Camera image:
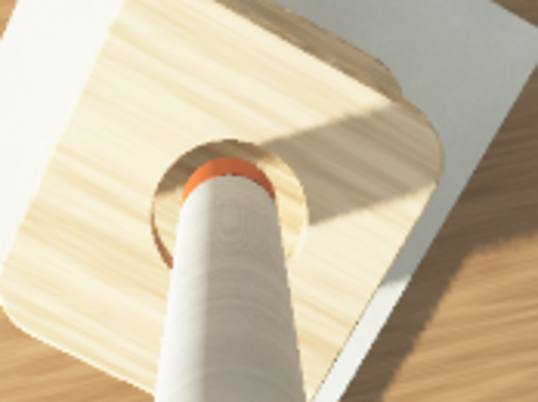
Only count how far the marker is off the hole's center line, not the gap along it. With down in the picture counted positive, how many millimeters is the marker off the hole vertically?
-2.2 mm
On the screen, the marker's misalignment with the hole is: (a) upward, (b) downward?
(a) upward
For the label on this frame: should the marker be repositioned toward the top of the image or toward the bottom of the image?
Bottom
